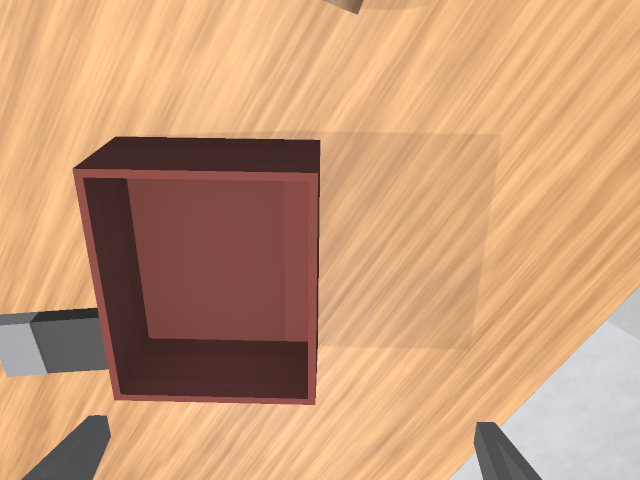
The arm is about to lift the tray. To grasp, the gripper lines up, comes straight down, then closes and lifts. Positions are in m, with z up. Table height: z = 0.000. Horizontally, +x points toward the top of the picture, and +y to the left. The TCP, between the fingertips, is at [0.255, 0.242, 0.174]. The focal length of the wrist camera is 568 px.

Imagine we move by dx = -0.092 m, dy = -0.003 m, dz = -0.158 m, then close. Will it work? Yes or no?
No

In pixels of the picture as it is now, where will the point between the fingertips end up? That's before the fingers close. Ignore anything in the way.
[317, 353]

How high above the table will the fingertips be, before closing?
0.016 m
